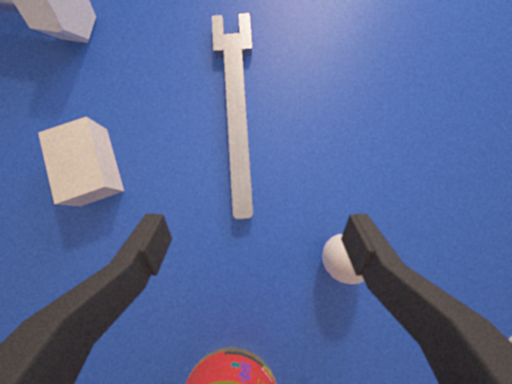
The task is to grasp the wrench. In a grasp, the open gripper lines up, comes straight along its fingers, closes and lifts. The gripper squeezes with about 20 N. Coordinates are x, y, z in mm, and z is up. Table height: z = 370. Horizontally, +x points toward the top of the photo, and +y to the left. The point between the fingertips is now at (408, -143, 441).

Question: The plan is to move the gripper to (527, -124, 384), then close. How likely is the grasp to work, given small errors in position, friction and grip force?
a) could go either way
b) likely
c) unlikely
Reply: b
